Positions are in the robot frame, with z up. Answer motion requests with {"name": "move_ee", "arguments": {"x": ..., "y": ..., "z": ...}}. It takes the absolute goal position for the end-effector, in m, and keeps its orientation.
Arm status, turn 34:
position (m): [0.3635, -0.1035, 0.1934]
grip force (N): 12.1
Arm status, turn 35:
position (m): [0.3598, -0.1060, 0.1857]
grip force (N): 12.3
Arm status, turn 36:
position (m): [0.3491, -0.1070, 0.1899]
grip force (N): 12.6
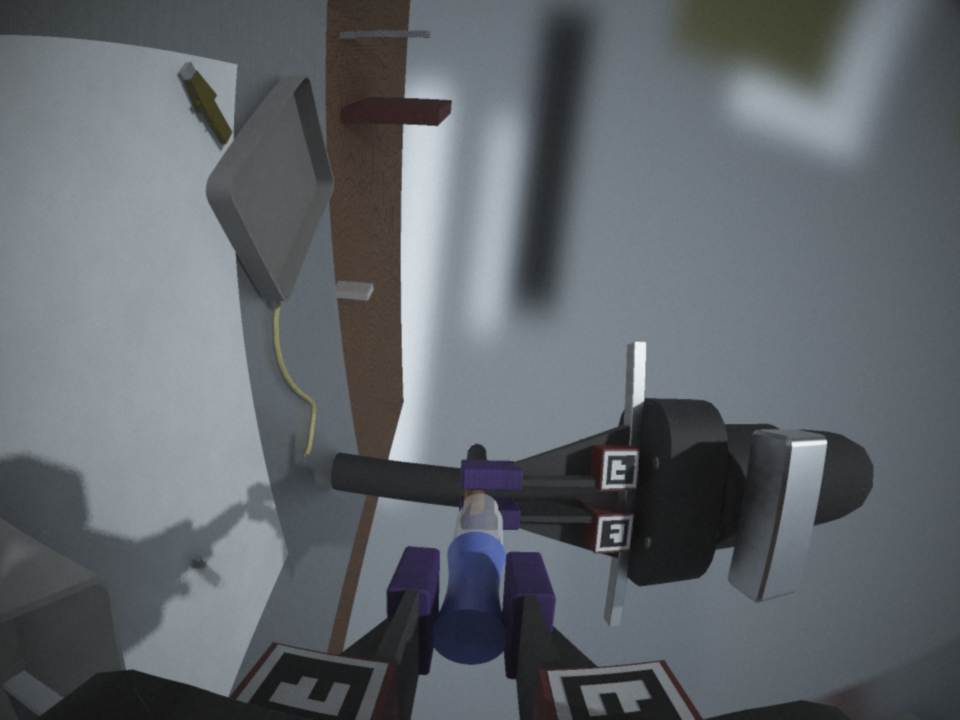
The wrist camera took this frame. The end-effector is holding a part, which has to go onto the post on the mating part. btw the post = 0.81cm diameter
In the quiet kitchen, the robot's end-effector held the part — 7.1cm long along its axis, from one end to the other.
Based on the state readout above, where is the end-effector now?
[0.3491, -0.1070, 0.1899]
